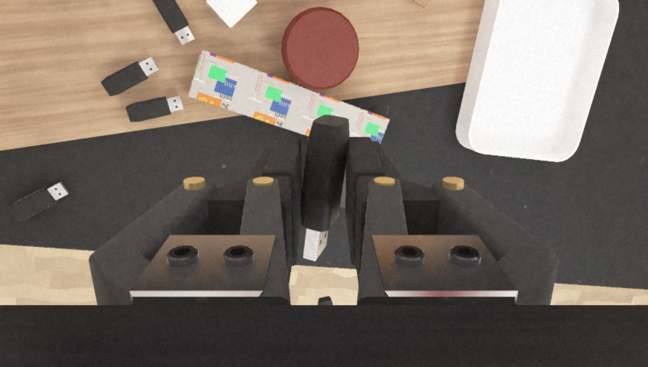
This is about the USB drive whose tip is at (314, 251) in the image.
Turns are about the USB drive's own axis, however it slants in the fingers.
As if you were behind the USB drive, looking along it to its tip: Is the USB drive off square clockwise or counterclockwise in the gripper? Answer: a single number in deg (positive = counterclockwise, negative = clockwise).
-18
